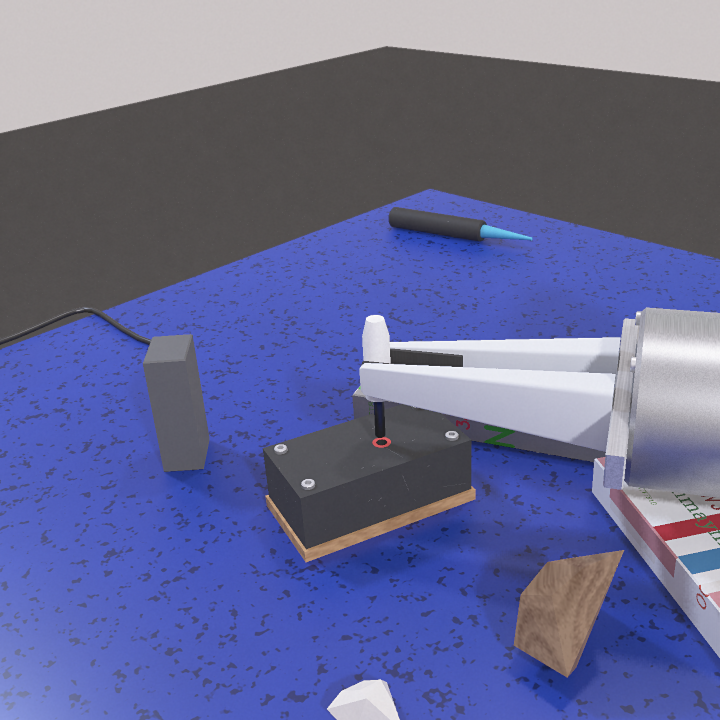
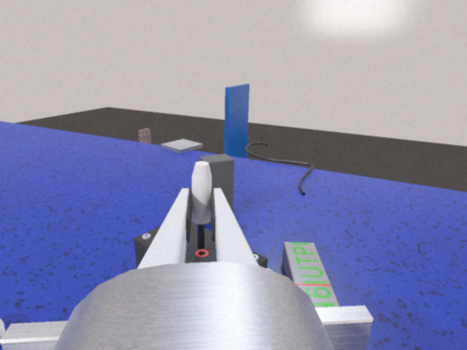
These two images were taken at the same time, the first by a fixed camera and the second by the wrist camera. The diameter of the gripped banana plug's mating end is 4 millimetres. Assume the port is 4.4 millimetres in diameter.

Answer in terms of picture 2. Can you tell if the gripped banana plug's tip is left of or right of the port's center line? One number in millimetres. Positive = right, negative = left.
-0.5
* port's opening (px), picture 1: (381, 442)
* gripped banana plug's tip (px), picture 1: (380, 436)
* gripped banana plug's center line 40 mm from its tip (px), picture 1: (376, 343)
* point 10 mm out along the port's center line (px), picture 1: (380, 420)
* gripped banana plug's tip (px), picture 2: (200, 248)
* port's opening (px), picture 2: (201, 253)
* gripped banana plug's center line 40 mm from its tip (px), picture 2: (201, 181)
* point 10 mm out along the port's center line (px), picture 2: (201, 237)
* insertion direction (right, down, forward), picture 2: [-0.03, 0.93, 0.36]
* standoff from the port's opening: 3.1 mm
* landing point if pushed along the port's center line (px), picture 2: (200, 253)
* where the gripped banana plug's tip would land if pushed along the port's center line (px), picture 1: (380, 443)
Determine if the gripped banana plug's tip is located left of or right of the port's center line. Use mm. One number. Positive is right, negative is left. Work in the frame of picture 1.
-0.4
